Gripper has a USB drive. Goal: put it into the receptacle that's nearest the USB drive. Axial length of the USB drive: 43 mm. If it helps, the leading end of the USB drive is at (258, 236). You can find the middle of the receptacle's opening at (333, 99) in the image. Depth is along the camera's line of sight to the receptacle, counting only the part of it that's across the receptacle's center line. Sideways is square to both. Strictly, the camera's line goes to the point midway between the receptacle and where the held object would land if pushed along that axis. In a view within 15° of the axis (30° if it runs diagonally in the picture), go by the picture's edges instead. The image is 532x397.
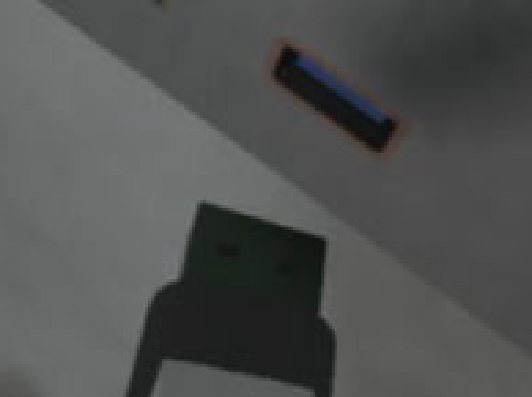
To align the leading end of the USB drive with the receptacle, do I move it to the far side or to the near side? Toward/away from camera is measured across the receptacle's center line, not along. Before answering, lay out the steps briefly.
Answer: Tip at (258, 236), receptacle at (333, 99)
Gap along the axis ≈ 13.6 mm
Pushed straight in, it lands at (334, 143)
Its miss has a component of 32.7 px to the far side
Scale that way ≈ 6.7 px/mm
Offset = 32.7 / 6.7 = 4.9 mm
So: near side
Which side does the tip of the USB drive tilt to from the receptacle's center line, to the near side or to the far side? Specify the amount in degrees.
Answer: far side, 22 degrees
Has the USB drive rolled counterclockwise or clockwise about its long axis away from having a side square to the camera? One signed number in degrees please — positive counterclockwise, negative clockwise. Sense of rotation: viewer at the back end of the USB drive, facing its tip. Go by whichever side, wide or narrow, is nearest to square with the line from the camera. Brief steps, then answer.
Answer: Across its tip, its midline runs from (194, 217) to (321, 255)
Square to the camera, that would run from (192, 224) to (323, 247)
So it's rolled about 9° clockwise
So: -9
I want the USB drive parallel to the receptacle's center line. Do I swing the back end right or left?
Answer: left
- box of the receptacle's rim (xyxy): [270, 42, 399, 155]
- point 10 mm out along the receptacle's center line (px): (276, 168)
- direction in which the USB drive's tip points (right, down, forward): [0.09, -0.70, 0.71]
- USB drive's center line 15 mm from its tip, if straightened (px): (162, 352)
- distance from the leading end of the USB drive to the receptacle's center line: 5.5 mm
